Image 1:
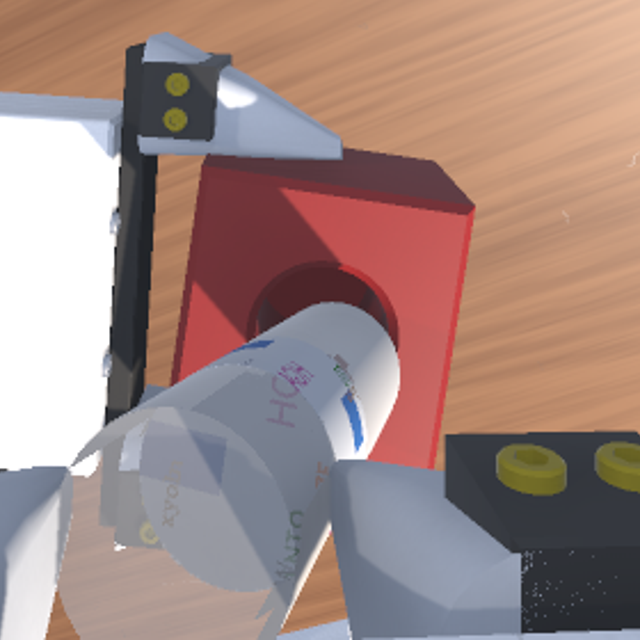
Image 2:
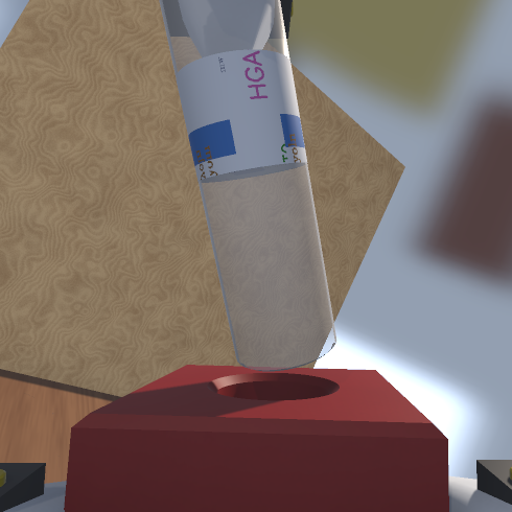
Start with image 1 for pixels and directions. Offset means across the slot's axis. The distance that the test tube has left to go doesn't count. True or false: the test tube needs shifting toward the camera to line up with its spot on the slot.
True
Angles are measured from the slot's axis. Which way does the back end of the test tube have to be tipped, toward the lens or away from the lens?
Away from the lens
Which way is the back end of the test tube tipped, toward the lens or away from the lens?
Toward the lens
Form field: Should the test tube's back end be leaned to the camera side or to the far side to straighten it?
The back end should be leaned 16° to the far side.
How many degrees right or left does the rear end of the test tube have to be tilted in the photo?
12° right.
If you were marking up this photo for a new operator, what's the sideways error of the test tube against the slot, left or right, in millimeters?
Right, 1.9 mm
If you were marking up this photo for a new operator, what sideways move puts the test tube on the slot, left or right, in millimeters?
Left, 1.9 mm
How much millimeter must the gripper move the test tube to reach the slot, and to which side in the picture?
1.9 mm to the left
